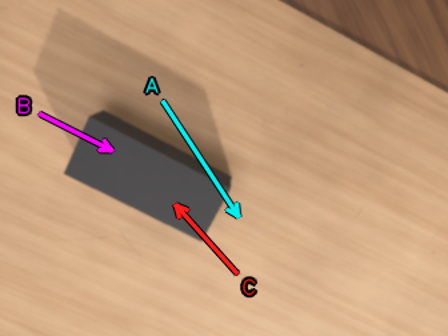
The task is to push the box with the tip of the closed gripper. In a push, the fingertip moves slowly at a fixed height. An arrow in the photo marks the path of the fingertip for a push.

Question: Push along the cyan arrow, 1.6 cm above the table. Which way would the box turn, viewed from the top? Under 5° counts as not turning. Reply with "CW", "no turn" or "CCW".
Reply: CW
